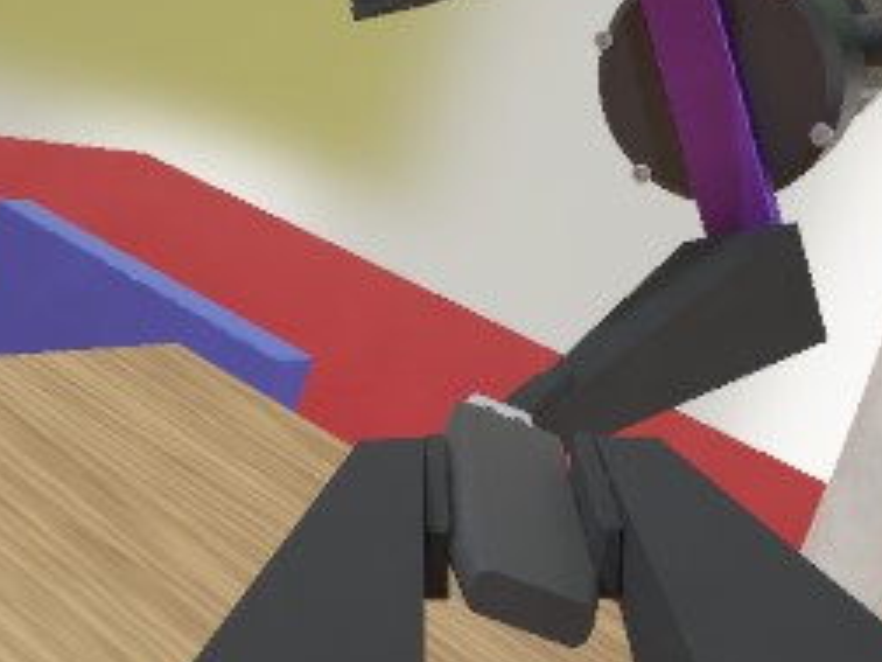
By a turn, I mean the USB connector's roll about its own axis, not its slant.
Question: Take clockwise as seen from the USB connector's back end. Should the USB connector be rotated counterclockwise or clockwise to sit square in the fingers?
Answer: counterclockwise

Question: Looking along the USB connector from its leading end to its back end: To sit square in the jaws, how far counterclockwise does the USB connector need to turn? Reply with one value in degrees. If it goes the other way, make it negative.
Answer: -23

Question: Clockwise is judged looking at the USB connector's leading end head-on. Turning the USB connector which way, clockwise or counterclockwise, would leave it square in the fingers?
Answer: clockwise

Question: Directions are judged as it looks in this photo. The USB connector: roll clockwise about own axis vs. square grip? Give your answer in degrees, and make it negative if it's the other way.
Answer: 23
